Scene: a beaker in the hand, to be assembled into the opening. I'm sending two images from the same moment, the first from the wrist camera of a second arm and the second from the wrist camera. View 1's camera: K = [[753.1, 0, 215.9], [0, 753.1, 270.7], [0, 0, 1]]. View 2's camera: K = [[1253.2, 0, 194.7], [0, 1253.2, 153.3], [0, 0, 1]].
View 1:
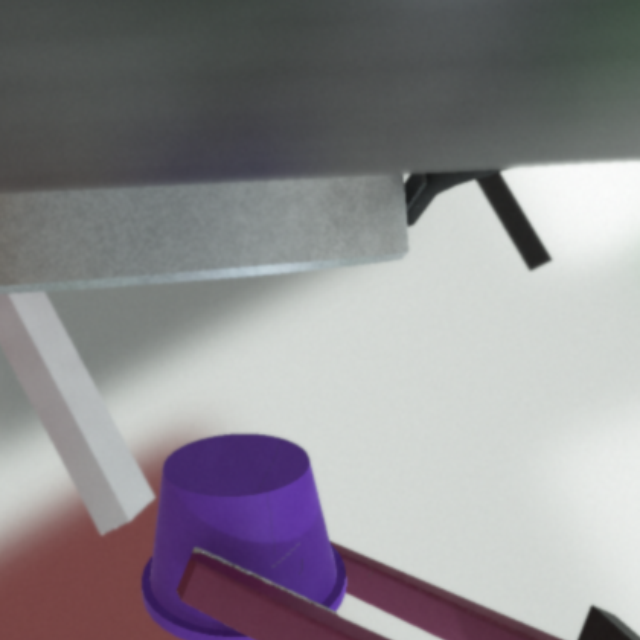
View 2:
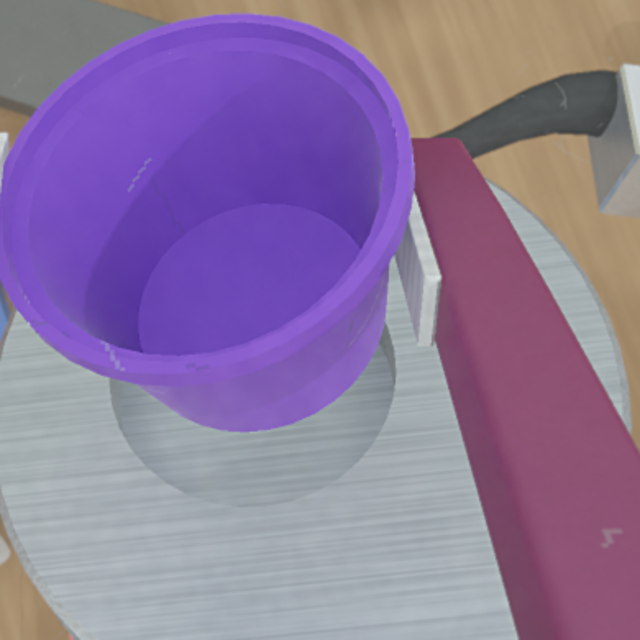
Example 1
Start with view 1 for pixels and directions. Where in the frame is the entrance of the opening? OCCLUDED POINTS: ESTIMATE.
(166, 275)

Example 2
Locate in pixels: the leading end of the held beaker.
(236, 462)

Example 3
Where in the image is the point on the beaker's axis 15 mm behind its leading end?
(241, 545)

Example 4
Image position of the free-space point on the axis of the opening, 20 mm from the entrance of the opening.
(175, 392)

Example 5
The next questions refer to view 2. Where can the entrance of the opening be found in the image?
(250, 366)

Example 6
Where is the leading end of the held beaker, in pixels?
(256, 309)

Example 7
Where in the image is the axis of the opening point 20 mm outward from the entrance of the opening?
(235, 282)

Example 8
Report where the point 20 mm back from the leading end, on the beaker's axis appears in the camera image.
(198, 188)

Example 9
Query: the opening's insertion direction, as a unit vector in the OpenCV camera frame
[0.12, 0.58, 0.81]

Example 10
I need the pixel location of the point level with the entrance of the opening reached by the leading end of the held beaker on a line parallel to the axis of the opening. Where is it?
(277, 443)

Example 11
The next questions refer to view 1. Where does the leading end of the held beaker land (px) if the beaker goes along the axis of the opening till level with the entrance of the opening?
(221, 271)

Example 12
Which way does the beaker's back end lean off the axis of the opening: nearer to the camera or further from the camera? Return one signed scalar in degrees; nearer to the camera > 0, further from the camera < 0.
-9

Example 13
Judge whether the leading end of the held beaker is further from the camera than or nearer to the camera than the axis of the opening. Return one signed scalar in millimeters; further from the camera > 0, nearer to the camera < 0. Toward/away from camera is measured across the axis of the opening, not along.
-4.0

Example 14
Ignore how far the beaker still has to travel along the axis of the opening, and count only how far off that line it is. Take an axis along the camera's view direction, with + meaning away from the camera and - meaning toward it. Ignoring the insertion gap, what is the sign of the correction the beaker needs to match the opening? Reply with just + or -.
+
